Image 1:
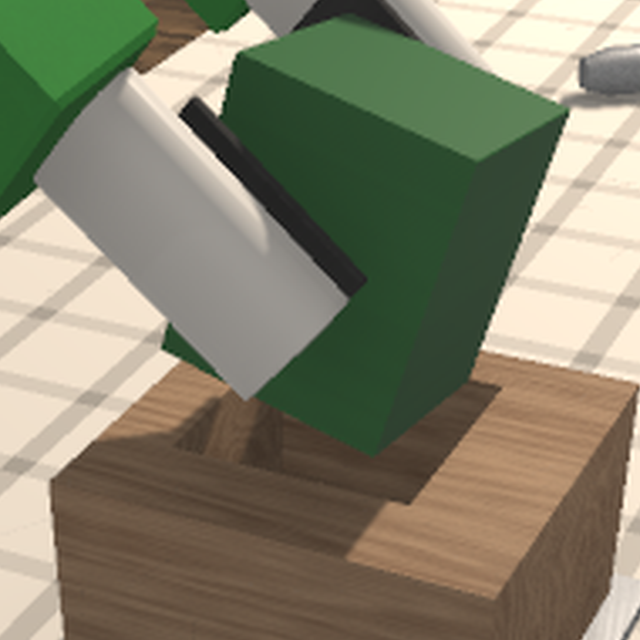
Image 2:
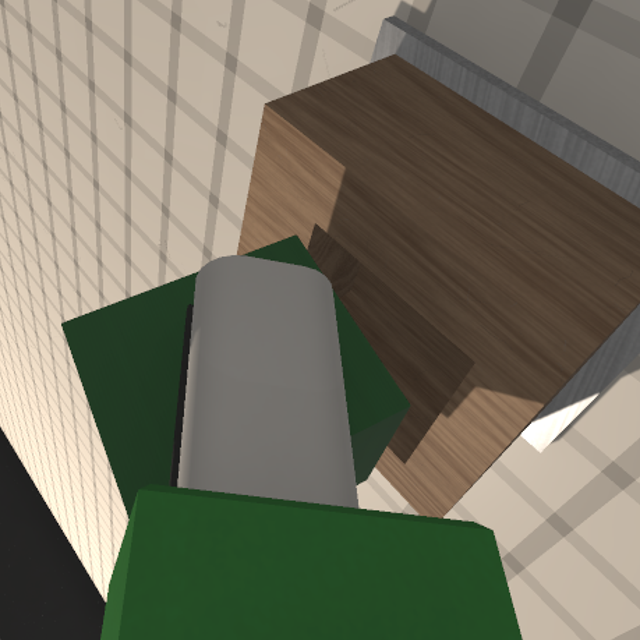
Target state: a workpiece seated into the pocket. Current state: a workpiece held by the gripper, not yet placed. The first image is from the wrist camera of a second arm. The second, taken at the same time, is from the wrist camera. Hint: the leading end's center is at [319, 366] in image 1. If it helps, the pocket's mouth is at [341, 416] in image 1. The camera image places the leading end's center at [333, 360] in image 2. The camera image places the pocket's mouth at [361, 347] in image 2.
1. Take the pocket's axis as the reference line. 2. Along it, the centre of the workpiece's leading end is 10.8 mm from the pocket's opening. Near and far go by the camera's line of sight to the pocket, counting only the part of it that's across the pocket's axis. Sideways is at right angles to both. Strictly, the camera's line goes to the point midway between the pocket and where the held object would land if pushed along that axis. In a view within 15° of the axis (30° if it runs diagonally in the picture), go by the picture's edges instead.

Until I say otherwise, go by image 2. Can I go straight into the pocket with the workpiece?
No. Tilt the workpiece's back end 11 degrees toward the bottom of the picture and 12 degrees to the near side, pivoting on its leading end. Twist it 2 degrees counterclockwise, as seen from its back end. Move the workpiece 6 mm to the far side. Then guide it straight in.

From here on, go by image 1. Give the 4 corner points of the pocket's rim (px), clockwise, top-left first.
[171, 447], [282, 338], [503, 386], [409, 506]

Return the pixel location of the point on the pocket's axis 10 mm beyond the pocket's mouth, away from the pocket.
[342, 354]

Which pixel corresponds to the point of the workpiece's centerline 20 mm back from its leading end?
[361, 235]

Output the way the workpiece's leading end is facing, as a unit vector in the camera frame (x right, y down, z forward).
[-0.25, 0.74, 0.62]

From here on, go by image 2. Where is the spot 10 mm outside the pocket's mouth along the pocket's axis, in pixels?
[325, 373]

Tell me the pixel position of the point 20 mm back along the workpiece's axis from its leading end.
[231, 407]

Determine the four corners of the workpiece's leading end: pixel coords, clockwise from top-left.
[296, 234], [411, 405], [367, 479], [281, 330]

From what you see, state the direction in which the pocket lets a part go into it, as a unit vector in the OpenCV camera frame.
[0.75, -0.37, 0.54]

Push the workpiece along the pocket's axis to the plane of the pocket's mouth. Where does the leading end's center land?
[373, 331]

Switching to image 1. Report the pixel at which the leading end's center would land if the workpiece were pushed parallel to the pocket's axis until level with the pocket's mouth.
[318, 434]

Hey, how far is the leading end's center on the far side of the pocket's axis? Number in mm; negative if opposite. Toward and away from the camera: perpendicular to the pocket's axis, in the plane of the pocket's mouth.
-5
